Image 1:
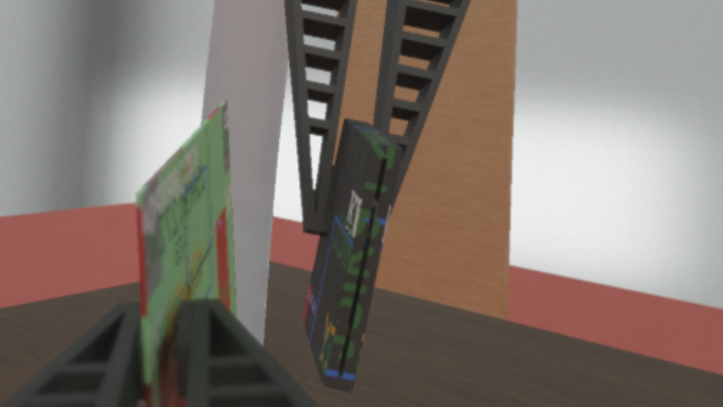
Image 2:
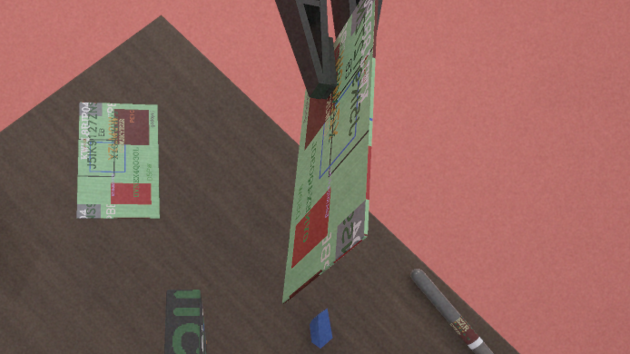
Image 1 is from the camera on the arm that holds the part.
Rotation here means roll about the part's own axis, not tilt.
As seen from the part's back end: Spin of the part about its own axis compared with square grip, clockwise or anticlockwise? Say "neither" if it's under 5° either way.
neither
